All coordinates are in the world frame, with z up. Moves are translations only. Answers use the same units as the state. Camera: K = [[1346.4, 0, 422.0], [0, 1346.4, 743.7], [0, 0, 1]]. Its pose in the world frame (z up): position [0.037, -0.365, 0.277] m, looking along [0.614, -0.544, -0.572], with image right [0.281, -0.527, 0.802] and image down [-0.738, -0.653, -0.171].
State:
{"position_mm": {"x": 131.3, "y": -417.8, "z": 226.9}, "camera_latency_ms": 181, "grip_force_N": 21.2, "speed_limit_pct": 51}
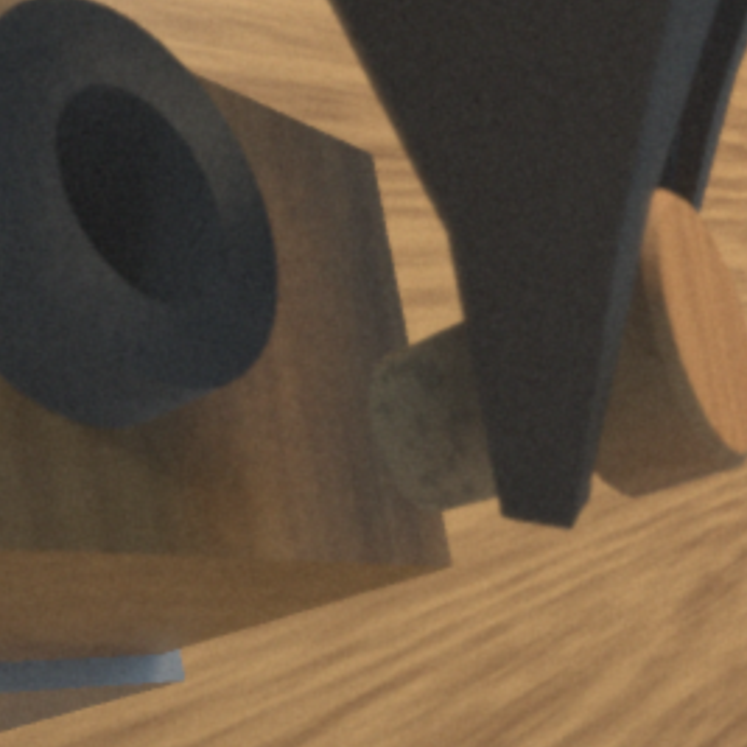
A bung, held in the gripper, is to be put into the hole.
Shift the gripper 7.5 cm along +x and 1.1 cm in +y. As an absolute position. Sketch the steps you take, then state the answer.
Now at {"x": 131.3, "y": -417.8, "z": 226.9}
Move by {"x": 75.0, "y": 11.0, "z": 0.0}
x: 131.3 + 75.0 = 206.3
y: -417.8 + 11.0 = -406.8
z: 226.9 + 0.0 = 226.9
Answer: {"x": 206.3, "y": -406.8, "z": 226.9}
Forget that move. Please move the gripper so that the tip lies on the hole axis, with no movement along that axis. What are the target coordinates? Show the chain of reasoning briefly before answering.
Now at {"x": 131.3, "y": -417.8, "z": 226.9}
Move by {"x": -8.2, "y": 30.2, "z": 0.0}
x: 131.3 - 8.2 = 123.1
y: -417.8 + 30.2 = -387.6
z: 226.9 + 0.0 = 226.9
Answer: {"x": 123.1, "y": -387.6, "z": 226.9}
